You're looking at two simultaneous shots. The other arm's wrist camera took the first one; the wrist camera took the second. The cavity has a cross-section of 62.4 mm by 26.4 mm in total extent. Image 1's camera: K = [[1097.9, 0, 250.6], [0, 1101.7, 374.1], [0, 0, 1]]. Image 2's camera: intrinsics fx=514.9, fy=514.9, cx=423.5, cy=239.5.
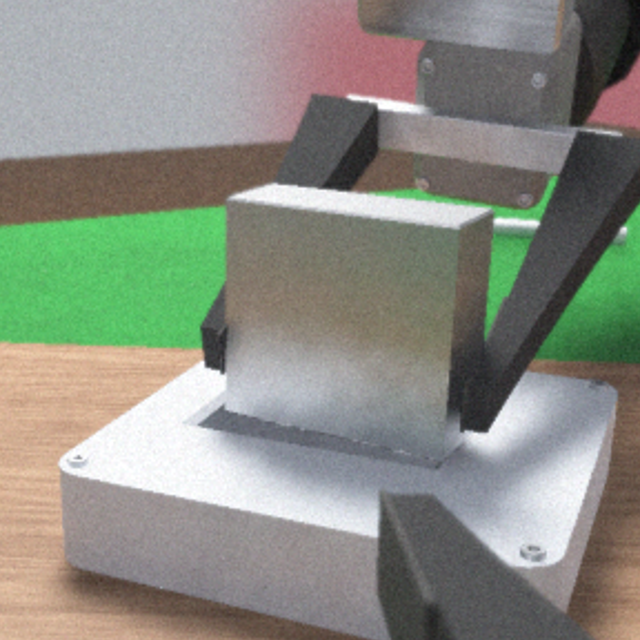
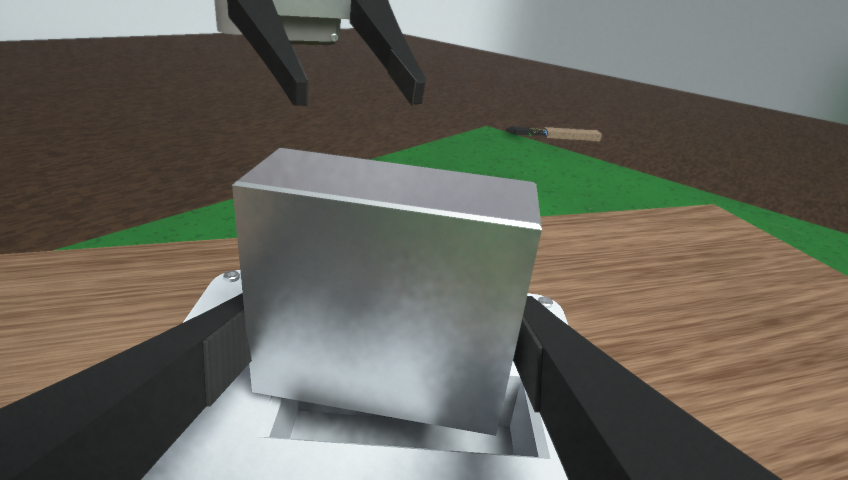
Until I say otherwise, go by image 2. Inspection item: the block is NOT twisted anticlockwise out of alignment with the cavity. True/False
True
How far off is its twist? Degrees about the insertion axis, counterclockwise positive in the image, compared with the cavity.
-7
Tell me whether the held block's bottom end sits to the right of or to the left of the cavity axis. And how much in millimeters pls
6.9 mm left
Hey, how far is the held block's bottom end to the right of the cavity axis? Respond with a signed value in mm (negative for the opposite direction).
-6.9
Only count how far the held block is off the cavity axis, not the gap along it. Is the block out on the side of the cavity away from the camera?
Yes
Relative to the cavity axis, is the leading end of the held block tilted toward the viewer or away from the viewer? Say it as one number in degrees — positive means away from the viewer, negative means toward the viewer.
0
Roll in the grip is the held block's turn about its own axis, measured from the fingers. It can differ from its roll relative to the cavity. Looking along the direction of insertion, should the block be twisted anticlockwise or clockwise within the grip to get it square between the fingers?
anticlockwise
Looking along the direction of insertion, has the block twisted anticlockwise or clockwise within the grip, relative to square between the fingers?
clockwise
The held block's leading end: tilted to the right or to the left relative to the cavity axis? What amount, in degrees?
0°
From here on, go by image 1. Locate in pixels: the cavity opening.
[324, 424]
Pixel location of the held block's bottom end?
[348, 421]
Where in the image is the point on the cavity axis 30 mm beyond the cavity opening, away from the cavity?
[328, 309]
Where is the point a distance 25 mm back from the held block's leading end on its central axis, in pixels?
[352, 324]
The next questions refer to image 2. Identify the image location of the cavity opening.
[408, 398]
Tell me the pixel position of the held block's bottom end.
[381, 382]
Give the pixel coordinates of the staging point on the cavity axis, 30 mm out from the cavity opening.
[417, 300]
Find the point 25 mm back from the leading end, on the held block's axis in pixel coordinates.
[387, 301]
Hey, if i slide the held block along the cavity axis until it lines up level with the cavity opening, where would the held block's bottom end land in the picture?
[381, 389]
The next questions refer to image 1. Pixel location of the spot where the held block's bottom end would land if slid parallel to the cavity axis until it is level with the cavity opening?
[348, 431]
